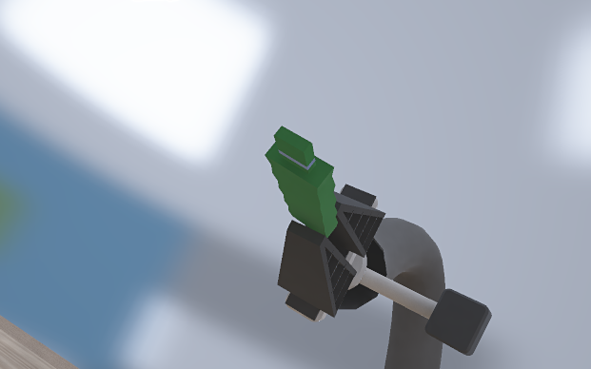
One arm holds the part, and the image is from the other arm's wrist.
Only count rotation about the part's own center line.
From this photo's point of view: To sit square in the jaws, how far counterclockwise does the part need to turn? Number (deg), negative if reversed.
10
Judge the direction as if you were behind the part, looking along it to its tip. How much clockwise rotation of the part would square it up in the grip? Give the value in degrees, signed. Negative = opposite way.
10
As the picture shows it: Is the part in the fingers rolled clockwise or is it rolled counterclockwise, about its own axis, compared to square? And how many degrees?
Clockwise, 10°
